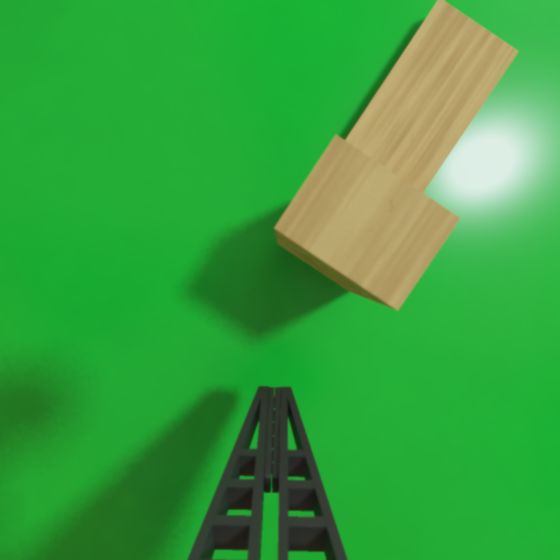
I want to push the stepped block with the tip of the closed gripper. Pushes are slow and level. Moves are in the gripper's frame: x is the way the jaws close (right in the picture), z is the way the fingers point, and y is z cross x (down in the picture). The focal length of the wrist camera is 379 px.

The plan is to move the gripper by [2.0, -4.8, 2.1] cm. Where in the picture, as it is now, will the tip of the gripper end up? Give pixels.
[333, 248]

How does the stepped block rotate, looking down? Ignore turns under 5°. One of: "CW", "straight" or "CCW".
straight
